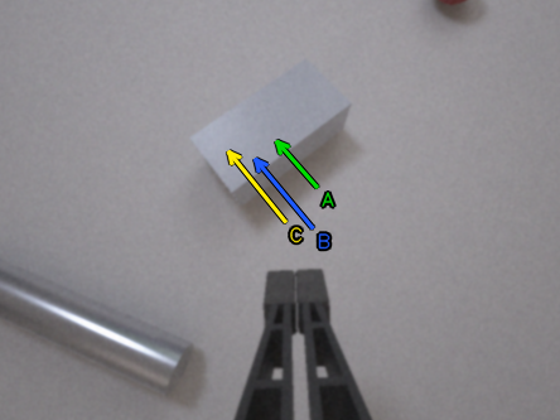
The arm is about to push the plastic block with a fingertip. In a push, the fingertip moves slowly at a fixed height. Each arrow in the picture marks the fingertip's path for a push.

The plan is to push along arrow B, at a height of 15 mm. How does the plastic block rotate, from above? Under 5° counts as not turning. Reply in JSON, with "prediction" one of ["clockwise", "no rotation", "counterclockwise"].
{"prediction": "clockwise"}
